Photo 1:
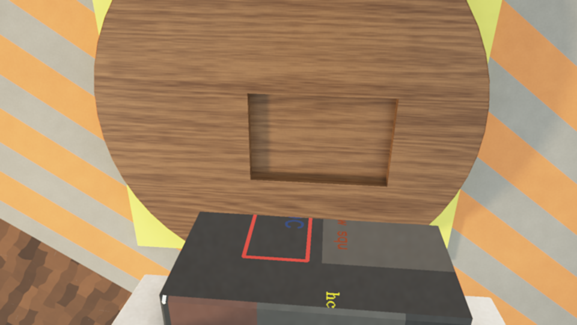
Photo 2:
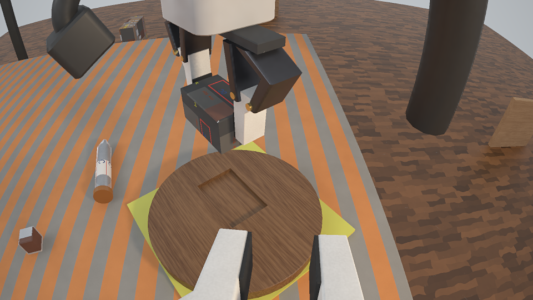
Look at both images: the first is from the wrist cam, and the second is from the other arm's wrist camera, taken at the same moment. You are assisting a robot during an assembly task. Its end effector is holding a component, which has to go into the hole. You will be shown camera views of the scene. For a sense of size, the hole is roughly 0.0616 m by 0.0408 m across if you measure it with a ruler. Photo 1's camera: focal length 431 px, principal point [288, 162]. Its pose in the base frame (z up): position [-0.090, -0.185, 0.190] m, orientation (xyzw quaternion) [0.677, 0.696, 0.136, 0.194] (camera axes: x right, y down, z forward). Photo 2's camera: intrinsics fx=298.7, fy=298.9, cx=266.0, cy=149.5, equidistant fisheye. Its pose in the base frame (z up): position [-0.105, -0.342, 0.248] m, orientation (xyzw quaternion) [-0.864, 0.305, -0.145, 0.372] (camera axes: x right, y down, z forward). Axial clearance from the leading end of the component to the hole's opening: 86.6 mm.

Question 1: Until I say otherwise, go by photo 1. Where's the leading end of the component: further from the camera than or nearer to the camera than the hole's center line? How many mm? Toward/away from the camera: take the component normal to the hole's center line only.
3.4 mm nearer
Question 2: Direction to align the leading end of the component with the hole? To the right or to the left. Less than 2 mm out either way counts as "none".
none
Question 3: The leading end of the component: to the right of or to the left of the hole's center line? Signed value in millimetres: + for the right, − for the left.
0.2
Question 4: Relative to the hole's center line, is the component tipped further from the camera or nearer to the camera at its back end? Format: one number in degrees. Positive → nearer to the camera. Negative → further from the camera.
0
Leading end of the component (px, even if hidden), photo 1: [314, 272]
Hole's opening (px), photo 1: [319, 141]
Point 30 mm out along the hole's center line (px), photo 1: [318, 175]
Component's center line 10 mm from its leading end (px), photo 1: [312, 303]
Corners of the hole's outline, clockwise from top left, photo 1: [247, 93], [398, 98], [387, 186], [250, 179]
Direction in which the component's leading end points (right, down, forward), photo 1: [0.09, -0.45, 0.89]
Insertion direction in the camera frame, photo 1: [0.09, -0.45, 0.89]
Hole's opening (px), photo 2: [231, 195]
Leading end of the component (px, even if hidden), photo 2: [220, 126]
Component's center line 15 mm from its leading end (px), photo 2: [219, 110]
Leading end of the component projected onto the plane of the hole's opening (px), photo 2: [228, 197]
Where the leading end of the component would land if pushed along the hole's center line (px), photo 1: [320, 134]
